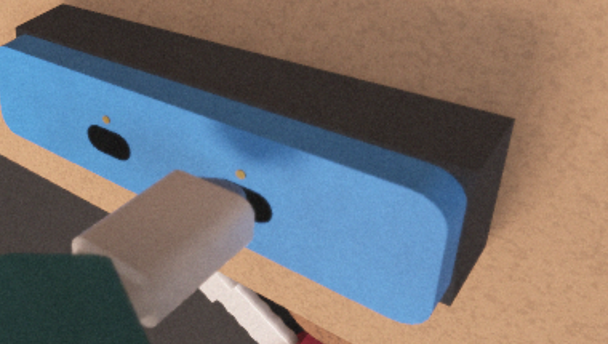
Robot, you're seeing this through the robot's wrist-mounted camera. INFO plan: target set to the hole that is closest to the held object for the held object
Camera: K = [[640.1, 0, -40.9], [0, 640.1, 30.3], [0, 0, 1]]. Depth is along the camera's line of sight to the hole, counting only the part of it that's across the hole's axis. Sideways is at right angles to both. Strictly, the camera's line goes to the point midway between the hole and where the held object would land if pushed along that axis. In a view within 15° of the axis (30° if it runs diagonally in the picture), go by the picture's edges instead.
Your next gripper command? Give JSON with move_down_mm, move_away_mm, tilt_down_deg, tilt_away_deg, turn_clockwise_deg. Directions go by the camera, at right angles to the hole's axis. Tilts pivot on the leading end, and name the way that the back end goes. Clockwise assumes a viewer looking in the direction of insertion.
{"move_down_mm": 2.7, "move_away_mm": 6.7, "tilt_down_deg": 3, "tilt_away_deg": 2, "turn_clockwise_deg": 1}
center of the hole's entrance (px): (240, 200)
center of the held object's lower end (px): (229, 190)
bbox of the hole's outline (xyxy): [211, 178, 272, 223]
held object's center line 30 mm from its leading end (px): (127, 269)
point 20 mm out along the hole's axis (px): (183, 254)
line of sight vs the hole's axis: 46°
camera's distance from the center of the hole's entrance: 14.5 cm
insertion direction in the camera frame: [0.76, -0.36, 0.54]
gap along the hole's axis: 6.5 mm
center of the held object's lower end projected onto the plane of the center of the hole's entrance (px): (246, 173)
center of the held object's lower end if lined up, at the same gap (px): (223, 217)
